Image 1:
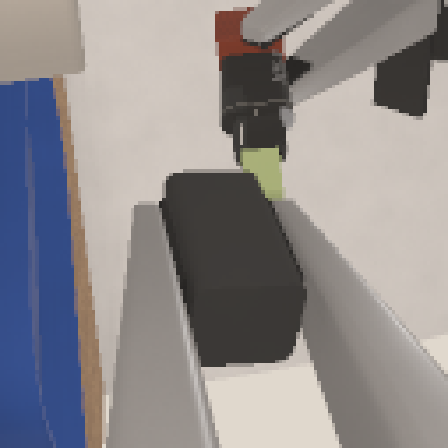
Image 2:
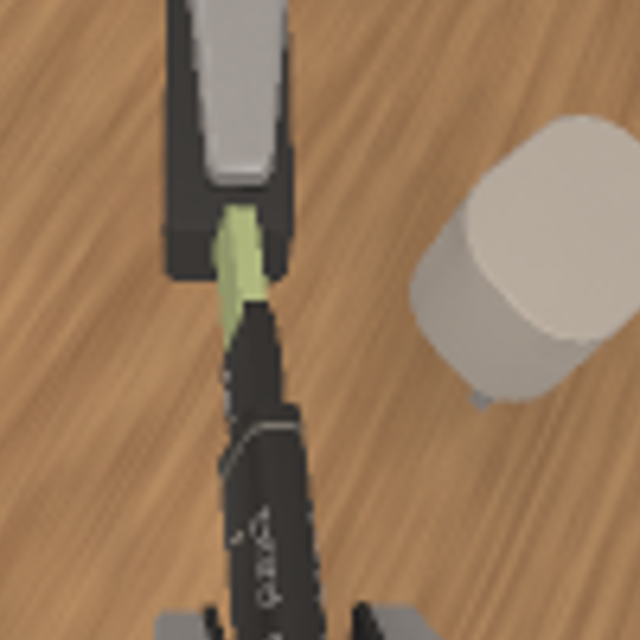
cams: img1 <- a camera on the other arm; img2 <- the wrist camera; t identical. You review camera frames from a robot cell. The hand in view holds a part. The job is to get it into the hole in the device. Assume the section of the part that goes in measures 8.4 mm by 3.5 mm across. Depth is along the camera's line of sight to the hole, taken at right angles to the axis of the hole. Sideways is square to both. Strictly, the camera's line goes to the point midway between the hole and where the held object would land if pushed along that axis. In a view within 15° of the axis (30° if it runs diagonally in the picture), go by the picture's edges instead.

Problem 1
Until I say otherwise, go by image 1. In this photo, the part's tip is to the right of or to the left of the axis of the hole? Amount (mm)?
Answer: Right, 11.6 mm
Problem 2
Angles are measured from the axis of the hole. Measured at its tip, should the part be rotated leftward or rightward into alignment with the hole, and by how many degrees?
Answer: Rightward, 12°
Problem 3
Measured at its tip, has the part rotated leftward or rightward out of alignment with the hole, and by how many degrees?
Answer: Leftward, 12°
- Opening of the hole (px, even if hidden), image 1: x=207, y=205
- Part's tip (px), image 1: x=264, y=199
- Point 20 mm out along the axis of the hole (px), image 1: x=191, y=158
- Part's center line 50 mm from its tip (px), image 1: x=254, y=83
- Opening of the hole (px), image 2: x=227, y=258
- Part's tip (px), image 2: x=233, y=225
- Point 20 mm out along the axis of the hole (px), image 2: x=225, y=396
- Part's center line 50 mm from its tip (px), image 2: x=273, y=589
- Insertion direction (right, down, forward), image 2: [0.07, -0.93, 0.37]
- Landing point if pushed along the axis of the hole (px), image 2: x=233, y=218
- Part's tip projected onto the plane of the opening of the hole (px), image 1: x=265, y=202
